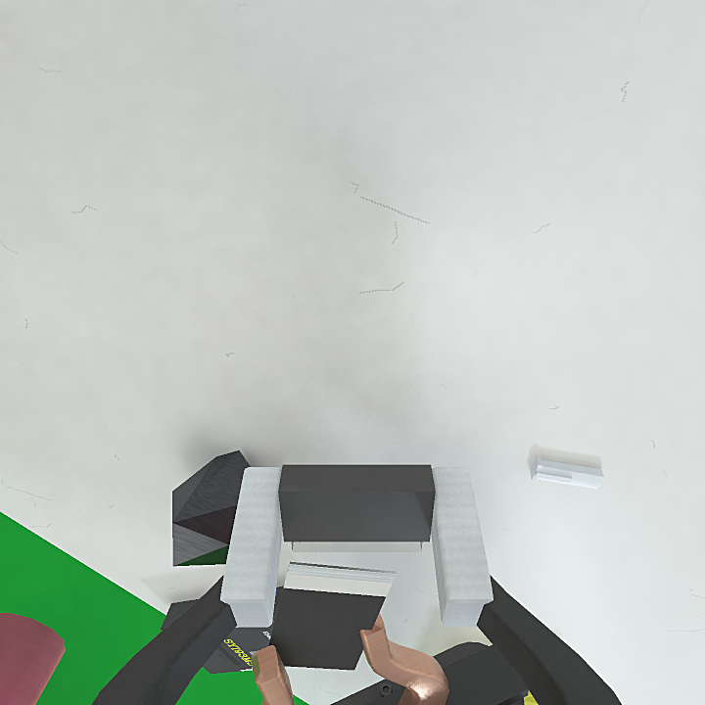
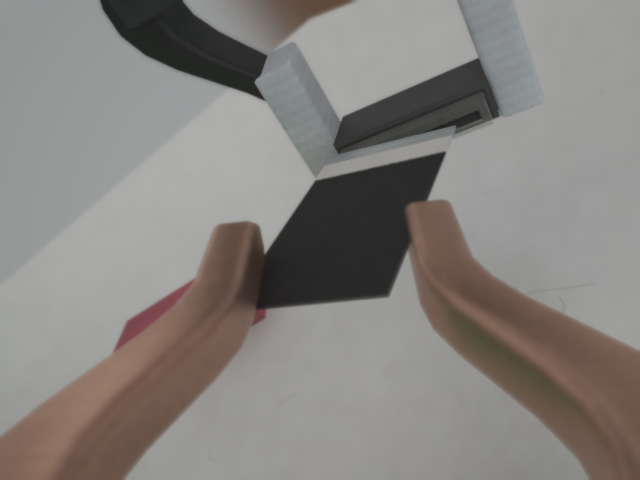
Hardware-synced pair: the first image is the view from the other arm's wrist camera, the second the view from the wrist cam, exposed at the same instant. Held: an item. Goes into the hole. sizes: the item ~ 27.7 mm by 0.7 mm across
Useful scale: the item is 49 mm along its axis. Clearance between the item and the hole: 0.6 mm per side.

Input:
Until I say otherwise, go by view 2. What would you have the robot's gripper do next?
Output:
Swing the item's back end 11° to the right and 6° nearer to the camera, pivoting on its leading end. Roll it 3° anticlockwise, as seen from its back end. Shift the item 4.6 mm to the right and 1.6 mm further from the camera. Then guide it straight in.

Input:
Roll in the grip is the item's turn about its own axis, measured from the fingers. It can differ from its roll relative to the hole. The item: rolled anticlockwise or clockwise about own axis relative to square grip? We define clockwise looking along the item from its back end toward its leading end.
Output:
Anticlockwise
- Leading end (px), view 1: (343, 567)
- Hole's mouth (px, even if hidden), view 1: (356, 542)
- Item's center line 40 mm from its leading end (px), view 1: (315, 651)
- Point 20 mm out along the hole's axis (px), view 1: (356, 590)
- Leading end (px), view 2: (390, 143)
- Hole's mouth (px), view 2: (412, 142)
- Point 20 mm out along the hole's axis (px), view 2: (410, 186)
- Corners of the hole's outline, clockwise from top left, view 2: (349, 162), (478, 111), (481, 119), (353, 170)
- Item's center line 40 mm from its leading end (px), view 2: (321, 266)
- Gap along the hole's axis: 5.1 mm
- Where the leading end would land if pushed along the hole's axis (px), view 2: (391, 133)
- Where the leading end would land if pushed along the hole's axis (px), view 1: (343, 555)

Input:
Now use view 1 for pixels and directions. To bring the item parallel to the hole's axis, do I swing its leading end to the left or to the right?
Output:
Left
